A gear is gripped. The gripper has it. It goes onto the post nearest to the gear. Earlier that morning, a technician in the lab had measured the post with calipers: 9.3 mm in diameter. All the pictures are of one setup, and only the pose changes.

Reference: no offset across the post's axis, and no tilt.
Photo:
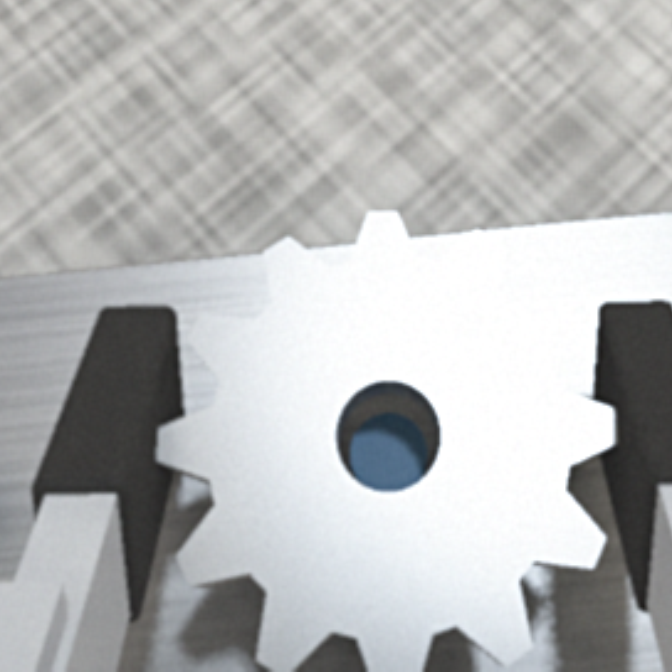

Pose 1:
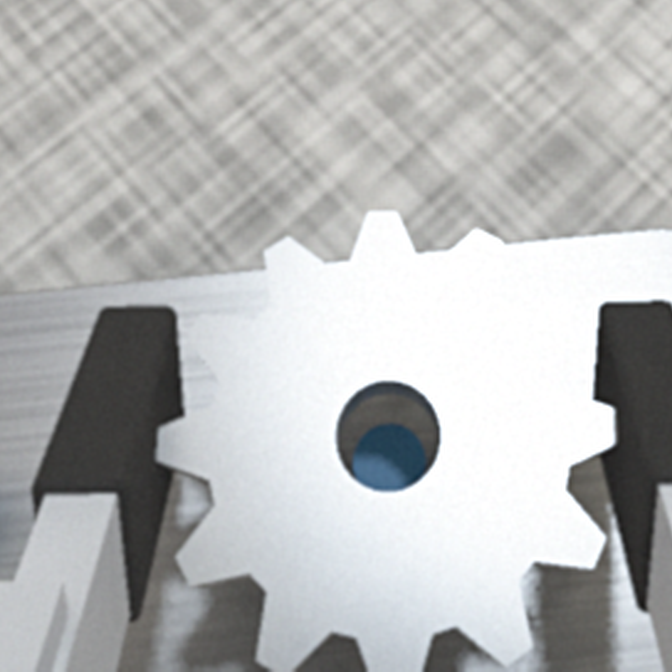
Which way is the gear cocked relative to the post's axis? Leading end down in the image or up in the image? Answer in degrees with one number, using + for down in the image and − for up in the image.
0
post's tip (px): (389, 461)
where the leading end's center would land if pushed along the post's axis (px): (389, 461)

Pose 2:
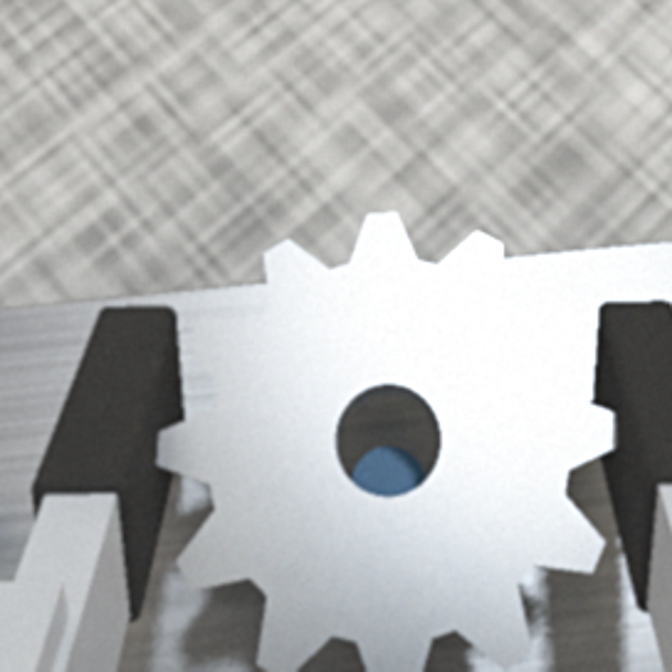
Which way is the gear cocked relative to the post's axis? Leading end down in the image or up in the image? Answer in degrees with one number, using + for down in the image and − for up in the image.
-2
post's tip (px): (388, 486)
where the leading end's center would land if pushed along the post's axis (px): (389, 457)

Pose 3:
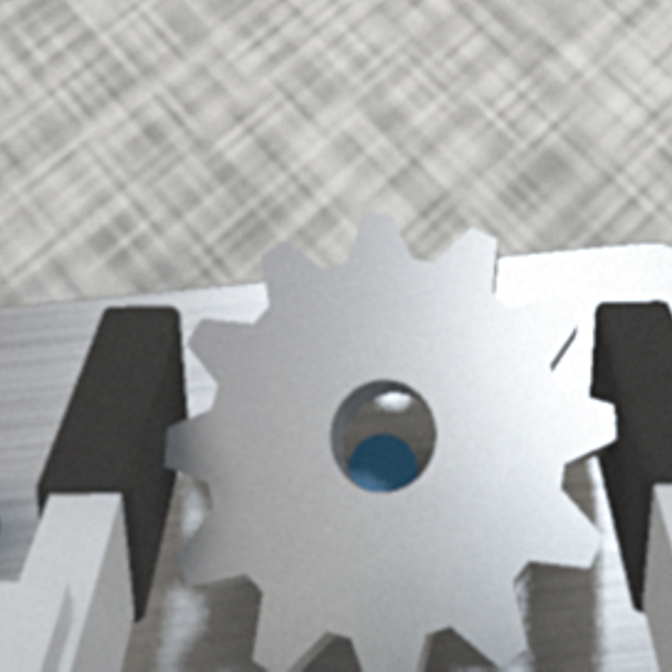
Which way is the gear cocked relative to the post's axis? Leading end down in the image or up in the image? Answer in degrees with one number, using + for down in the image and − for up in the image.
0
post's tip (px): (382, 470)
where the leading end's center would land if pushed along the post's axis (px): (393, 466)

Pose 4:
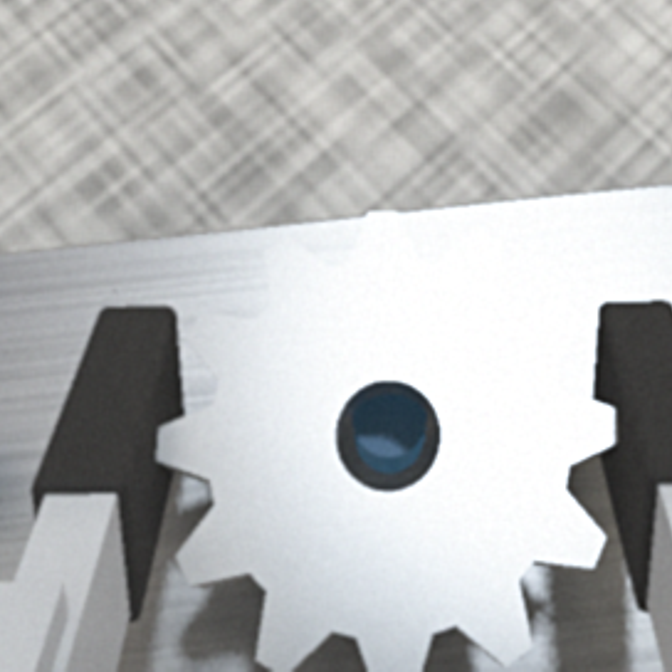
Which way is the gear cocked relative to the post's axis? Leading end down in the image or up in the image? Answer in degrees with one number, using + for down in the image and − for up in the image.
0
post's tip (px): (389, 416)
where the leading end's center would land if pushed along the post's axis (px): (389, 454)

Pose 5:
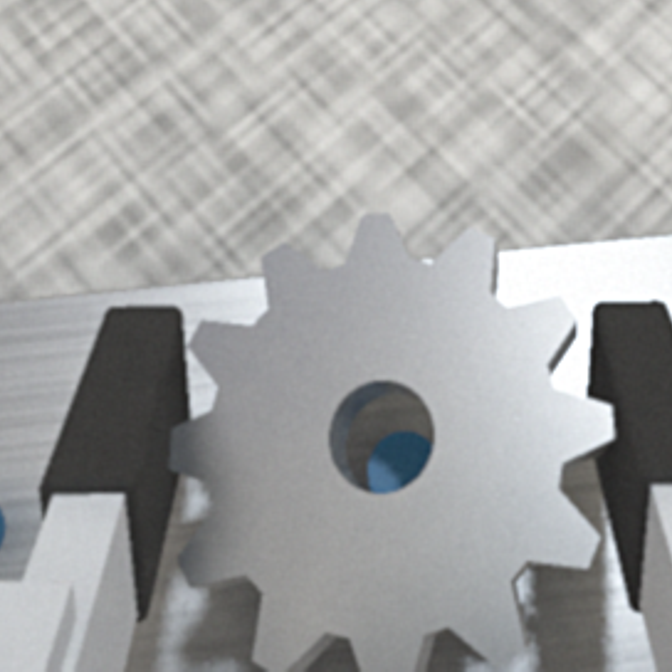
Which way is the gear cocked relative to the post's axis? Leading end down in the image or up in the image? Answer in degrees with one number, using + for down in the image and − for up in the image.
0
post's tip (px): (404, 469)
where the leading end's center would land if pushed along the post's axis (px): (394, 460)

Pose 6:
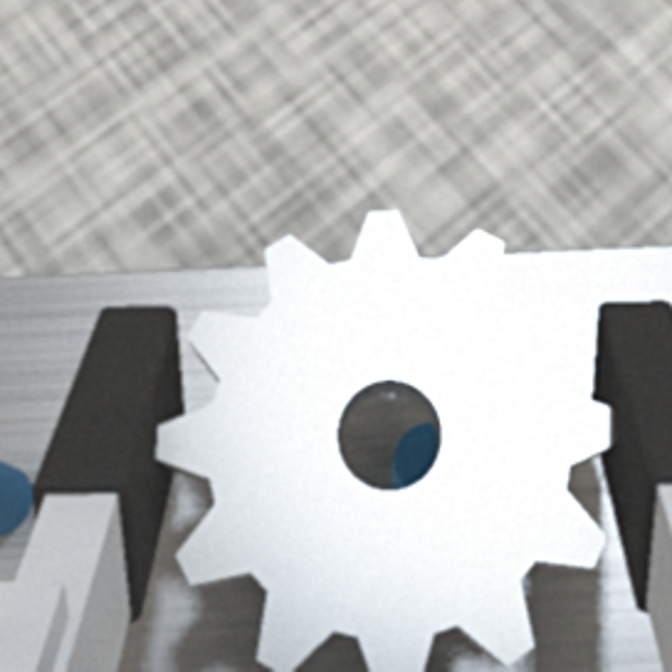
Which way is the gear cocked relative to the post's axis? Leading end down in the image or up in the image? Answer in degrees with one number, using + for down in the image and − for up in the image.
0
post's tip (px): (430, 460)
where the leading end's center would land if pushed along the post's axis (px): (386, 462)

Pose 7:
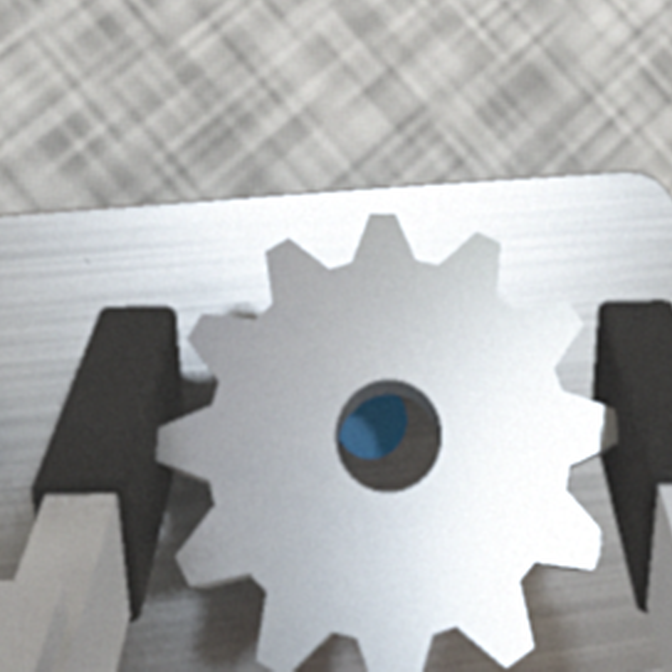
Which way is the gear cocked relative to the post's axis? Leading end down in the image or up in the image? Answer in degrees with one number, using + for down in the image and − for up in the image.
12
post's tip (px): (371, 420)
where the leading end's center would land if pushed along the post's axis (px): (371, 433)
